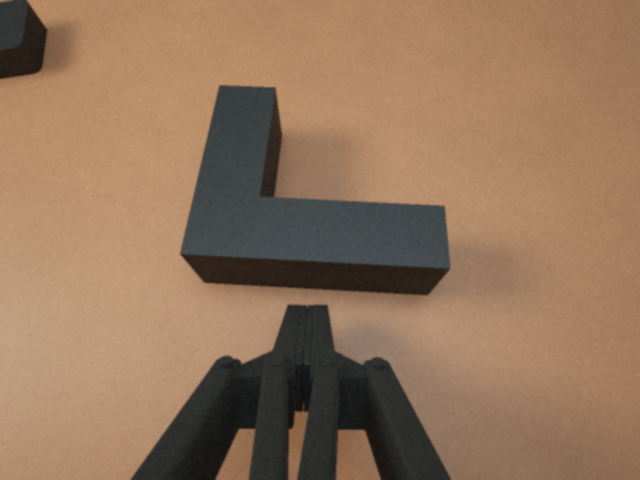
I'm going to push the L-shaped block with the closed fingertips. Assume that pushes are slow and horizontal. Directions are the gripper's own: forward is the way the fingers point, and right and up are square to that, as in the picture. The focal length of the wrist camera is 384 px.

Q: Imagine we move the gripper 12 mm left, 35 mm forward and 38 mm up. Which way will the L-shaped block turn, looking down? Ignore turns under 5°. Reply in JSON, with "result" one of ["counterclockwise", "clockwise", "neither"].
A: {"result": "neither"}

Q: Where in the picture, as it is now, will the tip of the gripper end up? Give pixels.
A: (284, 214)

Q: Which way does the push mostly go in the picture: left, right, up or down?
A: up
